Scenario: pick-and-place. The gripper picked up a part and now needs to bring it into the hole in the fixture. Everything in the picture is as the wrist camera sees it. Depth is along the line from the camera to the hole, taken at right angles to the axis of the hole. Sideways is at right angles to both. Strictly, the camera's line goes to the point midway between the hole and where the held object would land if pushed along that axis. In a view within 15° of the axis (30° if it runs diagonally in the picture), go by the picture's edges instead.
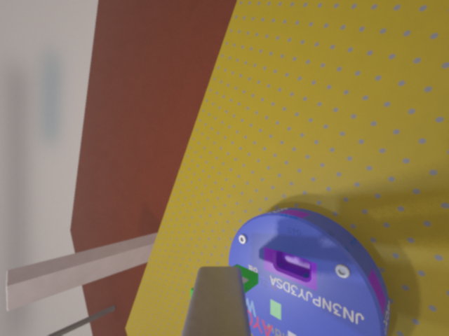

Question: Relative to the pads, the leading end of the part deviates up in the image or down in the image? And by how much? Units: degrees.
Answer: Unclear from this view: somewhere between 11 degrees up and 21 degrees down. I'd look again from closer, or from another side.
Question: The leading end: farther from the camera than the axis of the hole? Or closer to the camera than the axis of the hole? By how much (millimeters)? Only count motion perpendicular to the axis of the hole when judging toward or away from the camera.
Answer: 20 mm farther
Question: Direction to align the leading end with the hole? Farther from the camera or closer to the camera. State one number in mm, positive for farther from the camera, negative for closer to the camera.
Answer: -20
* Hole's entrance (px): (290, 265)
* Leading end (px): (247, 273)
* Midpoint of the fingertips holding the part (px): (219, 287)
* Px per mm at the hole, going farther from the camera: 1.4
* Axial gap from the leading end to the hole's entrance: 15 mm
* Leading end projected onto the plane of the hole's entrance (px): (260, 264)
